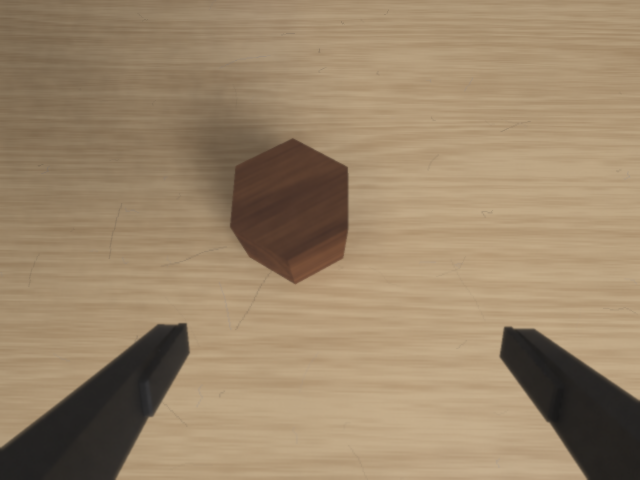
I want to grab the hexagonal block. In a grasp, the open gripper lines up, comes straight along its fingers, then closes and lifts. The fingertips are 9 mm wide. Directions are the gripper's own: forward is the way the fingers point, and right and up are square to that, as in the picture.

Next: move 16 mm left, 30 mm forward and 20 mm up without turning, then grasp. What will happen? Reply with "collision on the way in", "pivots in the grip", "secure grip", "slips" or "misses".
misses

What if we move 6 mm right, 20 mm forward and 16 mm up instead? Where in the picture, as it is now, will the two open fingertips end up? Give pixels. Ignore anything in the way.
(225, 256) and (500, 259)
